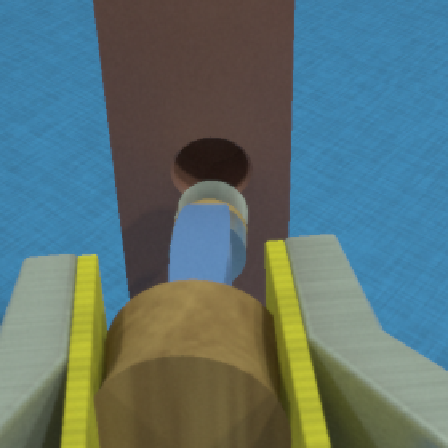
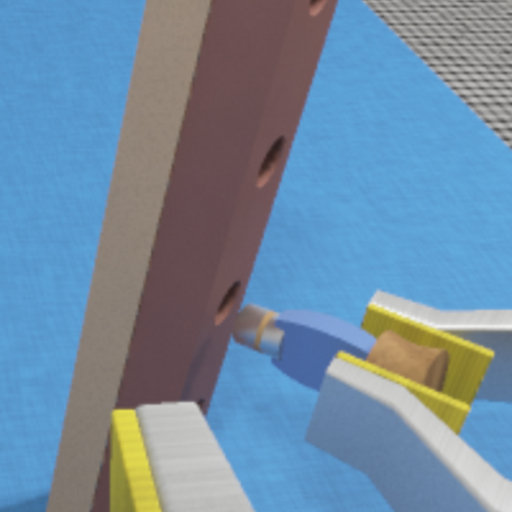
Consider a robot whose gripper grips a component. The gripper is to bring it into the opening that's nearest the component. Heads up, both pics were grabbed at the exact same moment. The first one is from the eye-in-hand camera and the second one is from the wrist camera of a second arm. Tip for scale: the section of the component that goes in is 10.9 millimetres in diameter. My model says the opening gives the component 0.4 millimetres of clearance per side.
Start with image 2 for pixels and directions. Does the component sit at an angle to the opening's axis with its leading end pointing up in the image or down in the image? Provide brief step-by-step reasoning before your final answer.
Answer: Leading end at (243,323)
20 mm back along its center line: (315,350)
If it were straight, that would be at (314,360)
The difference has a component of 9.3 px up in the image
At about 4.08 px/mm, that's 9.3 / 4.08 = 2.3 mm
Its rear end leans asin(2.3 / 20) = 7° that way, so its leading end points down in the image
So: Down

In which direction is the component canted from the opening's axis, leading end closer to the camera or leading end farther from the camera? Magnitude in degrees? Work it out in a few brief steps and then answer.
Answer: If it were straight, the component would be seen about 78° from end-on
It's seen about 67° from end-on
Its rear end leans 78 - 67 = 11° closer to the camera, so its leading end points farther from the camera
So: 11 degrees farther
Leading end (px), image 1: (212,210)
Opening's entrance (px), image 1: (211,170)
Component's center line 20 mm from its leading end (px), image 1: (204,283)
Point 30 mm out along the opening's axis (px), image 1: (216,314)
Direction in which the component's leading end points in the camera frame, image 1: [0.03, -0.40, 0.92]
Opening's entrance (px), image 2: (227,302)
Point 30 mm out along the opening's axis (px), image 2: (335,358)
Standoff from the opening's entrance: 5.5 mm
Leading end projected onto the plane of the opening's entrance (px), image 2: (224,313)
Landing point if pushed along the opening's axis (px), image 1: (211,188)
